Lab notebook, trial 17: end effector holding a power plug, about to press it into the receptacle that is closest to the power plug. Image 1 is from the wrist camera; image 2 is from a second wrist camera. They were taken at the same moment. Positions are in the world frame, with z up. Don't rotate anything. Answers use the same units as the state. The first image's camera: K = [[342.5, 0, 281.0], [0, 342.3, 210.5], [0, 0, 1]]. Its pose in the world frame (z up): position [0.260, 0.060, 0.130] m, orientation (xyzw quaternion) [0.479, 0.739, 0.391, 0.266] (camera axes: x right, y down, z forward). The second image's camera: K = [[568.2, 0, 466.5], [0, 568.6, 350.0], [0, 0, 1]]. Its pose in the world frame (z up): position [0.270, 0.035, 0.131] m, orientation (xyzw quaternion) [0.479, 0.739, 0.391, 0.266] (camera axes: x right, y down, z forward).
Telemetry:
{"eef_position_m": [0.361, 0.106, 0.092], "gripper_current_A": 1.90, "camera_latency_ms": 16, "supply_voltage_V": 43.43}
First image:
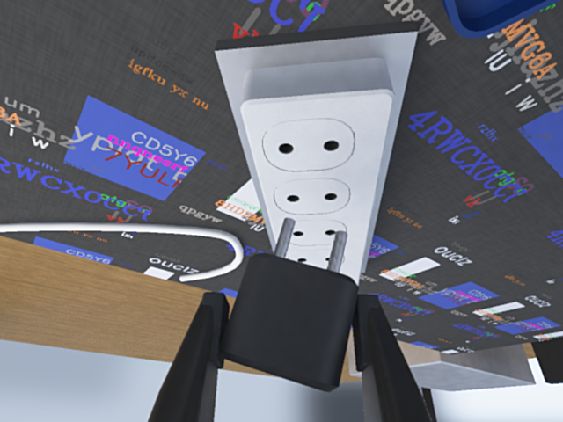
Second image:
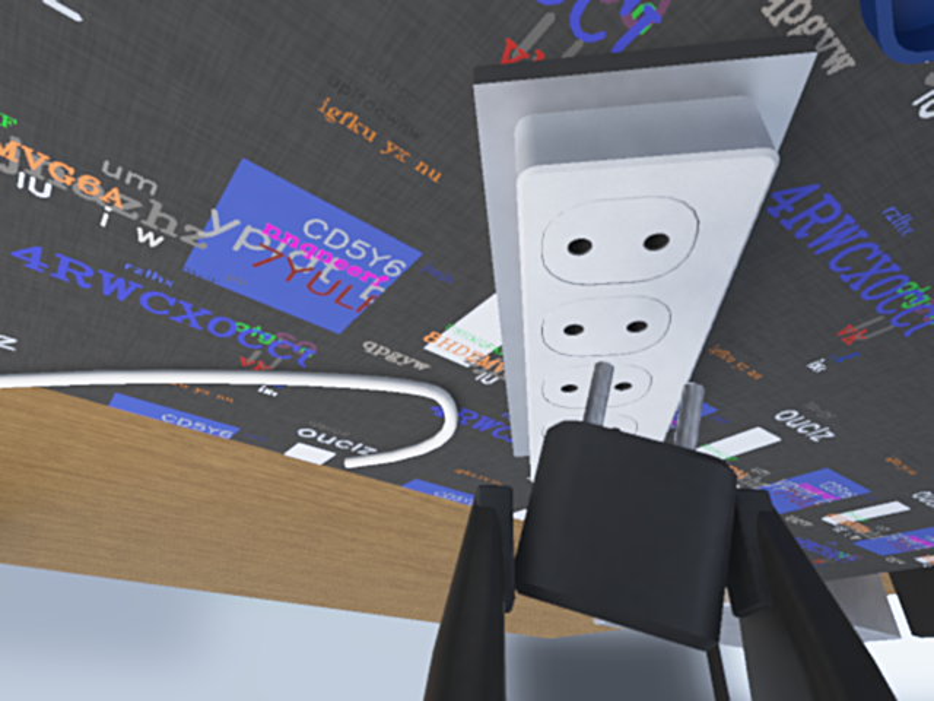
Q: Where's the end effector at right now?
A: [0.361, 0.106, 0.092]
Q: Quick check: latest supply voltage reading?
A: 43.43 V
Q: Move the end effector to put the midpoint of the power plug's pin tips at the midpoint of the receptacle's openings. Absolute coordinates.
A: [0.362, 0.105, 0.053]
